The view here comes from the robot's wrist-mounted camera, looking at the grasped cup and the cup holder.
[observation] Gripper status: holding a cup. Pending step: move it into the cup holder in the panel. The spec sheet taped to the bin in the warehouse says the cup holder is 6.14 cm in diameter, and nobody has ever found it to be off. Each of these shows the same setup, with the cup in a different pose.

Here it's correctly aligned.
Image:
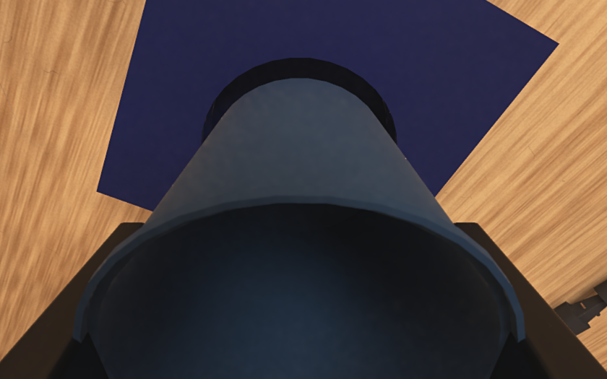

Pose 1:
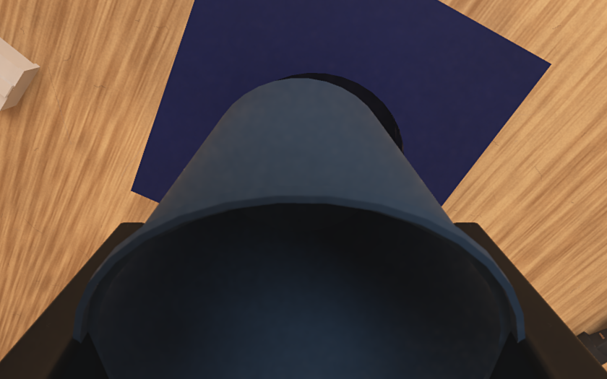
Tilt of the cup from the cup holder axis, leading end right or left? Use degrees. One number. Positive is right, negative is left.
-4
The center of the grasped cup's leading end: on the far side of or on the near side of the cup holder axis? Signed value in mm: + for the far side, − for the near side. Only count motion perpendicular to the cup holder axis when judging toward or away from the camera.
-6
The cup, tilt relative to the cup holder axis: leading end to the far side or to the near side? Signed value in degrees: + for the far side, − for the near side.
-5
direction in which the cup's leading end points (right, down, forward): [0.00, -0.50, 0.87]

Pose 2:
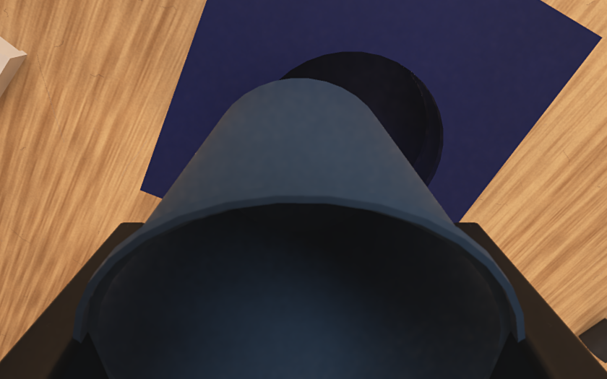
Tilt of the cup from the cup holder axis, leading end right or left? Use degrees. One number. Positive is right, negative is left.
1
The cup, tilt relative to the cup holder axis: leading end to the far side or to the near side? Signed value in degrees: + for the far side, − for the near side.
-6
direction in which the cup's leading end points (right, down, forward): [0.00, -0.50, 0.87]
